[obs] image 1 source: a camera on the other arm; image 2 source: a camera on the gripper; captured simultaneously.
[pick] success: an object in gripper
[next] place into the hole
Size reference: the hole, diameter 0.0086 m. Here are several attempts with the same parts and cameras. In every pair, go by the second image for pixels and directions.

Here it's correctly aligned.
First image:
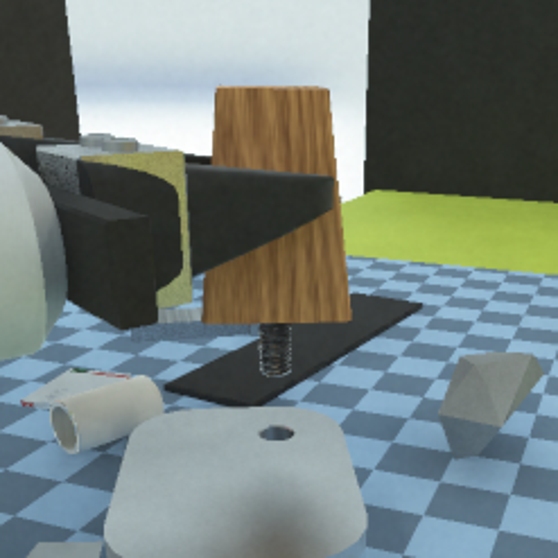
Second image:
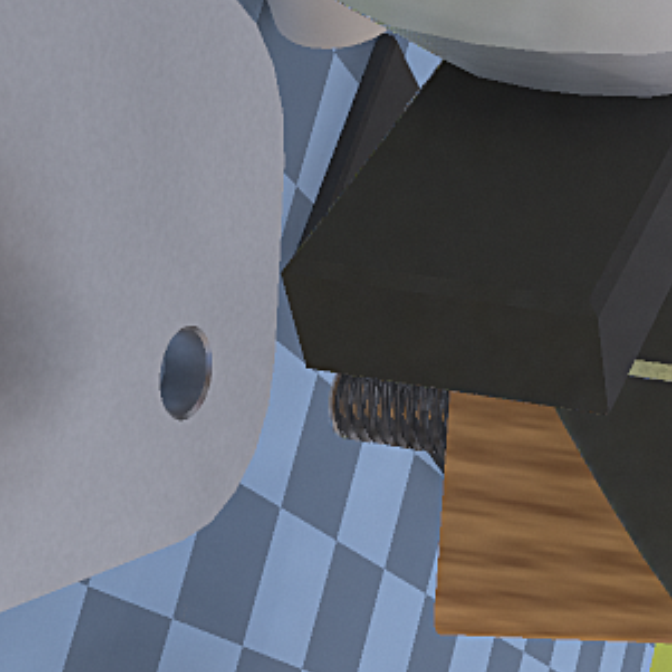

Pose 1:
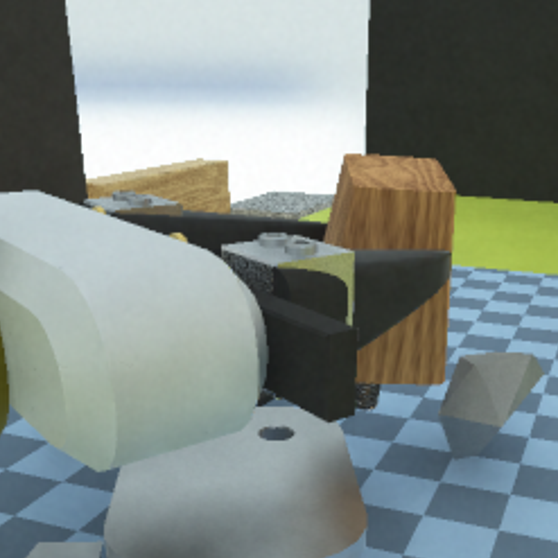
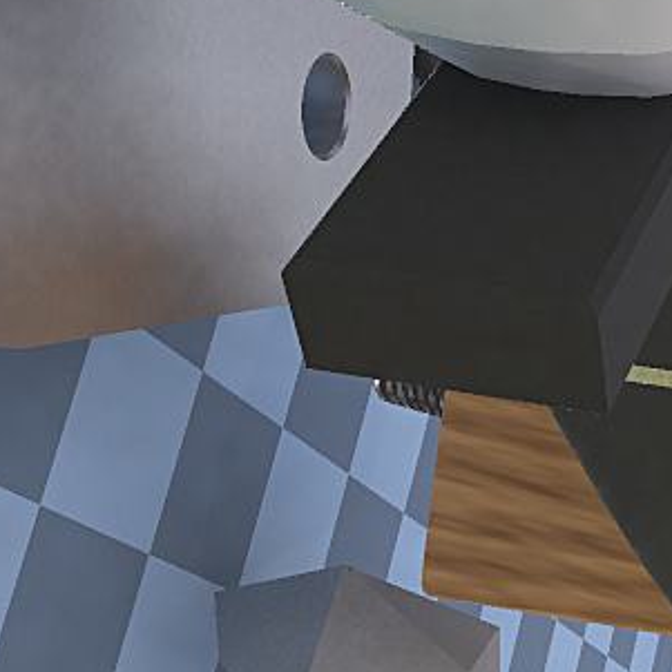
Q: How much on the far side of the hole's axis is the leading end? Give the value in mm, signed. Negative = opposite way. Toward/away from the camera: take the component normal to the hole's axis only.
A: 18.3

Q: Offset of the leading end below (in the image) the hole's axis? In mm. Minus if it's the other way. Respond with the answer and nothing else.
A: 23.0

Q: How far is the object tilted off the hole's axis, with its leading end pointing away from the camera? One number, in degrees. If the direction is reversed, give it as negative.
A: 11

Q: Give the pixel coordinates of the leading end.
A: (395, 364)

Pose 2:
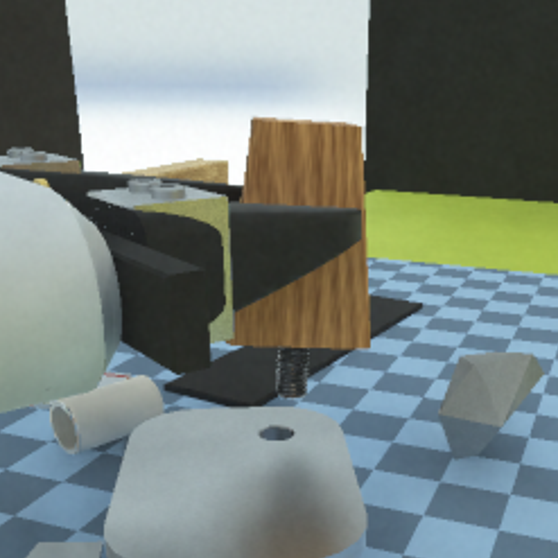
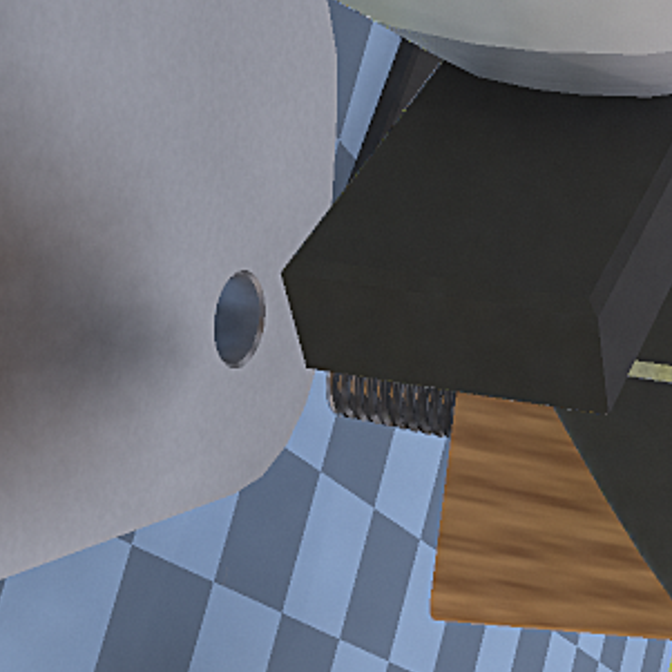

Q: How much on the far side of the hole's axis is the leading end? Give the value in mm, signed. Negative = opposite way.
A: 2.0

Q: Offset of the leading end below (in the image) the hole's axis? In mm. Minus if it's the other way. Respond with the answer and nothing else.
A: 3.7

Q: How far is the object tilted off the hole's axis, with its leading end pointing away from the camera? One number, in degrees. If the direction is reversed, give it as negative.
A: -2

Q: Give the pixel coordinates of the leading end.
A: (342, 375)

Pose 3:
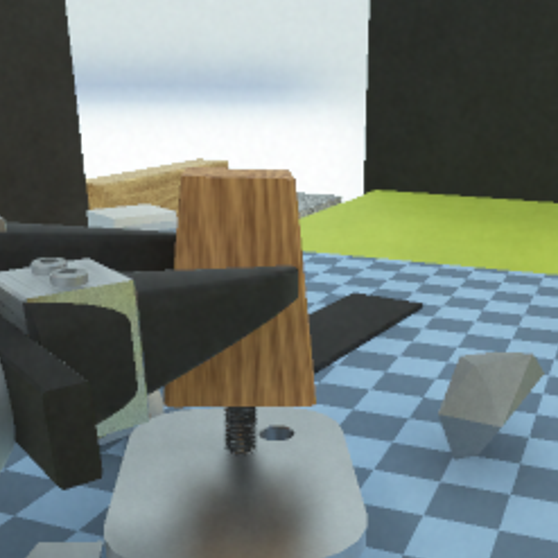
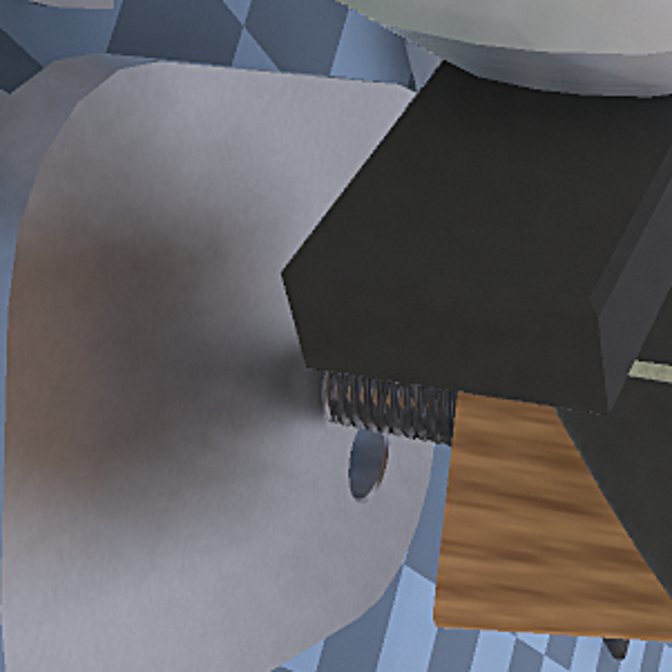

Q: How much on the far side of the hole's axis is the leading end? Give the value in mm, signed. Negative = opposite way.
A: -11.4

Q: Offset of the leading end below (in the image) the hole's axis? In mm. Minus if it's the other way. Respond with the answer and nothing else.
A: -6.7

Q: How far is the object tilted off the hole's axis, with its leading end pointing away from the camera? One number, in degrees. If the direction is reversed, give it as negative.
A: -2

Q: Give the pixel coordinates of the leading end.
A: (338, 383)

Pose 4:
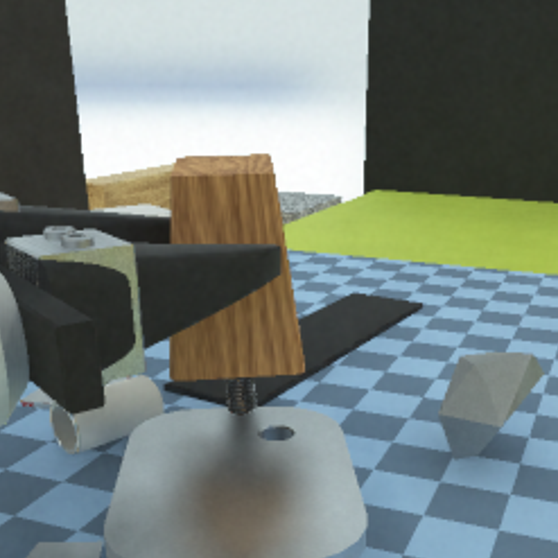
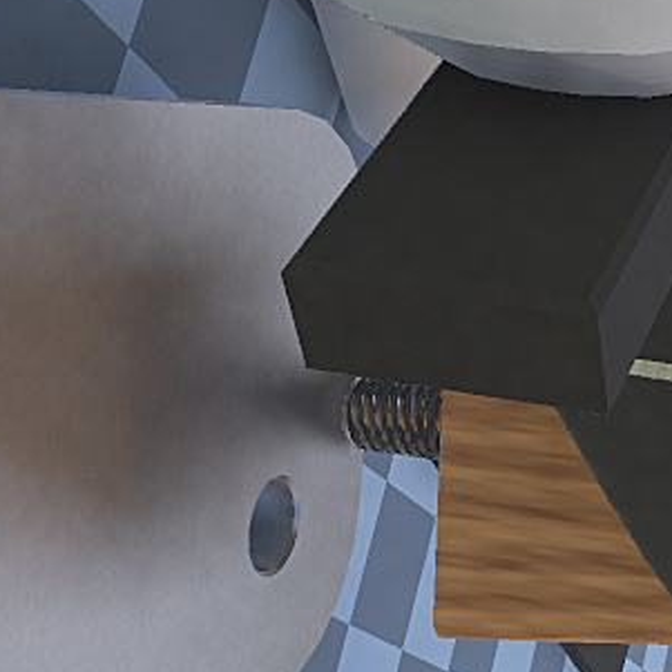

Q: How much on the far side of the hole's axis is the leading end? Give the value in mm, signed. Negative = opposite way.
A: 12.6

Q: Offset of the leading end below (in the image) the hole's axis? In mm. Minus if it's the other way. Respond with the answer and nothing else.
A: -12.1

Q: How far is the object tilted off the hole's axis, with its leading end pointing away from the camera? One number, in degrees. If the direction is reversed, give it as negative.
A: 5

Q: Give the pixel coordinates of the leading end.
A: (361, 409)

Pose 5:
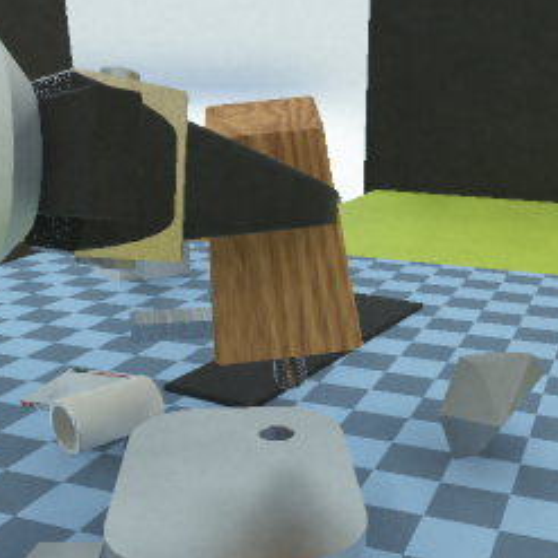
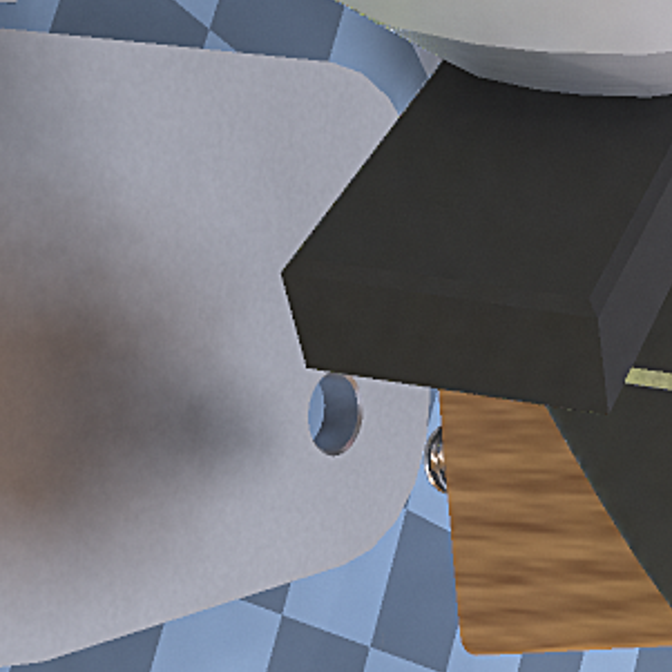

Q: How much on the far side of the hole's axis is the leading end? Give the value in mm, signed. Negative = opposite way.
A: 2.2

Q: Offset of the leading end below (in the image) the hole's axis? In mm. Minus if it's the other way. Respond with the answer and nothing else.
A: 3.6

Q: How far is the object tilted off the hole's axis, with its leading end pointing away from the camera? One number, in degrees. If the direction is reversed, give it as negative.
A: 13

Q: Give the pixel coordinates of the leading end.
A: (449, 458)
